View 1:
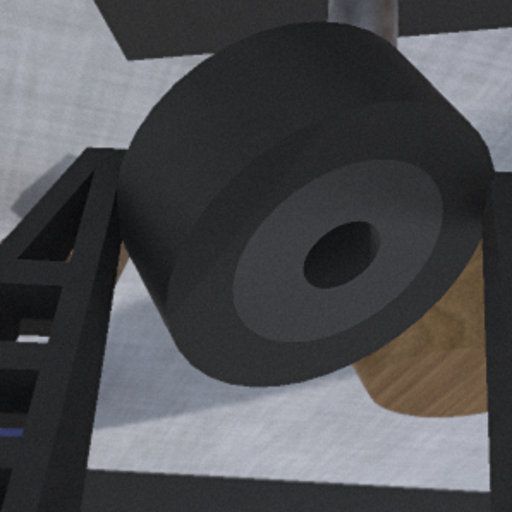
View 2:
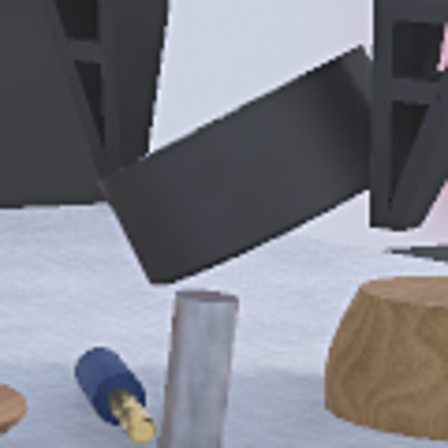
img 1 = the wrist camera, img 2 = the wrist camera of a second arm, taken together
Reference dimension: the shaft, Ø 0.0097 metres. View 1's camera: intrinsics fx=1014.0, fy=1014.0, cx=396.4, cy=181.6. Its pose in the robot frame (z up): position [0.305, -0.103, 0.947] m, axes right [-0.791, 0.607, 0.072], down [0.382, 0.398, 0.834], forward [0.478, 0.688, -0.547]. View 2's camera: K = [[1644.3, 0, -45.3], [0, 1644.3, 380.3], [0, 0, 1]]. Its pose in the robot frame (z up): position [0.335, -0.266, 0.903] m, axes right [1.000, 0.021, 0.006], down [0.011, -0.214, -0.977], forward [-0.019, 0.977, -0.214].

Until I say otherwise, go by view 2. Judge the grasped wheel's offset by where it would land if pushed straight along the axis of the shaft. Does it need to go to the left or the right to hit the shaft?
left
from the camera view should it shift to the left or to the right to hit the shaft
to the left
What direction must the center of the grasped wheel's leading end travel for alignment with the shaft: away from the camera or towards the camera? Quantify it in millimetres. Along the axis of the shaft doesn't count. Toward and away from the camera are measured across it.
4 mm away
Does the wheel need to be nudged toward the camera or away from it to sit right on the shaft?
Away from it
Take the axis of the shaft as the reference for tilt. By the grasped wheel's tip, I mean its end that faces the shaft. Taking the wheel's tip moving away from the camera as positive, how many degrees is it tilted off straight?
-3°
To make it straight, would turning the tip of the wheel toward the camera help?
No
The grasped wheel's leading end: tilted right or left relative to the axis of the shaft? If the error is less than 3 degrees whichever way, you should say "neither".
Right
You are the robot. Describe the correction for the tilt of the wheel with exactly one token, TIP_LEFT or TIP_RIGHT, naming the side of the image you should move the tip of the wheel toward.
TIP_LEFT
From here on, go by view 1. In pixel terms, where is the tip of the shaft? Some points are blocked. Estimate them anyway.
[361, 80]
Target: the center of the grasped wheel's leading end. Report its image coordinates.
[277, 165]
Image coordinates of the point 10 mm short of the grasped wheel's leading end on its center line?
[312, 214]
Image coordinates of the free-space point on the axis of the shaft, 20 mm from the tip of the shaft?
[357, 209]
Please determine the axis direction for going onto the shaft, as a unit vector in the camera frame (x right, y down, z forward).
[0.00, -0.84, 0.54]
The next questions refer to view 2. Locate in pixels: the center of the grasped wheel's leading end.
[281, 222]
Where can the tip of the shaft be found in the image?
[207, 296]
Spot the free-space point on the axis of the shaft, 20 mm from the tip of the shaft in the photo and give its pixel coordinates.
[221, 165]
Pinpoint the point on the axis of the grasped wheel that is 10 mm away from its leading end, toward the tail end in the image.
[251, 161]
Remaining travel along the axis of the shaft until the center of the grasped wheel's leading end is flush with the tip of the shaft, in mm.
13 mm
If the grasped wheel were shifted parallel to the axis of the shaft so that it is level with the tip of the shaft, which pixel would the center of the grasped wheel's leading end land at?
[271, 308]
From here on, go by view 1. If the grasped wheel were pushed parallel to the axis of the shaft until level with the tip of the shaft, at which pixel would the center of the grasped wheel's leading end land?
[283, 85]
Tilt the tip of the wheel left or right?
Right
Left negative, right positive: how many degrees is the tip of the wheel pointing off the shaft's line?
-29°
